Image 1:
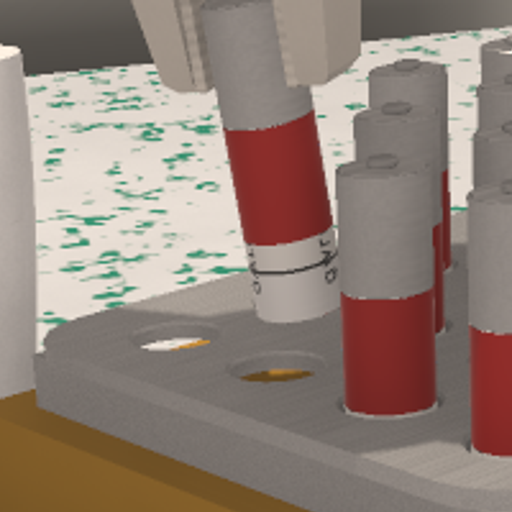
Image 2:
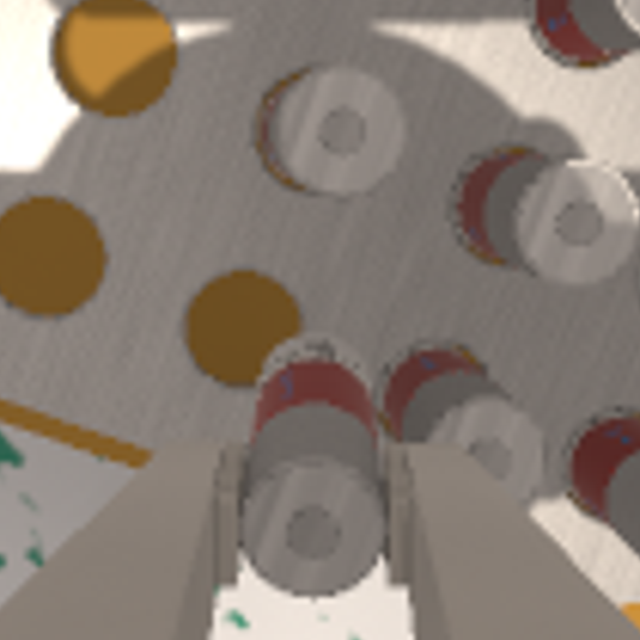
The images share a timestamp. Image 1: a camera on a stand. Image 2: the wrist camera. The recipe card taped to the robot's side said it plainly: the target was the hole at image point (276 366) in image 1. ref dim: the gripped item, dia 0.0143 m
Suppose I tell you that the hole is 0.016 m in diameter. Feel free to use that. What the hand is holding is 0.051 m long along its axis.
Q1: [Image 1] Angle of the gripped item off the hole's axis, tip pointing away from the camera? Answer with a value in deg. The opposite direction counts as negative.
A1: 3
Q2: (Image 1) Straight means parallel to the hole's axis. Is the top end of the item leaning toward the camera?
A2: Yes
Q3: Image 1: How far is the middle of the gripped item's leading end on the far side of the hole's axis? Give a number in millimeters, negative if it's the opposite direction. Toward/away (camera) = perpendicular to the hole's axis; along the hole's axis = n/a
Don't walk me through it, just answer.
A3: -9
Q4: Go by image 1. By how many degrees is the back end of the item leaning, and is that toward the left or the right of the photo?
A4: 7°, toward the left.
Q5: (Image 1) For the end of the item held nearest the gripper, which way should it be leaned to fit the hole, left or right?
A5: right
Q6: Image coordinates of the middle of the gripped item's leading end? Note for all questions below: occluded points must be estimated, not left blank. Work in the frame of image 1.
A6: [301, 308]
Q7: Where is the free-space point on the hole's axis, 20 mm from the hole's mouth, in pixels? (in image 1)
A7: [270, 248]
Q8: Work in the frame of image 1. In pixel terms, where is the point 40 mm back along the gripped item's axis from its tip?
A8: [258, 61]
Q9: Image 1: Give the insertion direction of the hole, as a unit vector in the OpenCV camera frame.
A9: [0.09, 0.91, 0.40]
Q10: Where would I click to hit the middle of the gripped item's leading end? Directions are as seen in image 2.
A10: [314, 386]
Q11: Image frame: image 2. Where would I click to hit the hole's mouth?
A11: [244, 330]
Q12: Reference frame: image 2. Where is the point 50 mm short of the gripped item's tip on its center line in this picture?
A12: [313, 530]
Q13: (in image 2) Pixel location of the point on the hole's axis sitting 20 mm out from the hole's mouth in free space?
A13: [248, 353]
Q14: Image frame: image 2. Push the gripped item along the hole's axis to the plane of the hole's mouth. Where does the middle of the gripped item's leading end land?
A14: [308, 371]
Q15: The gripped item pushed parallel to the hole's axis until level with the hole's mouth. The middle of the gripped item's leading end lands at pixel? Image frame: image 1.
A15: [305, 381]
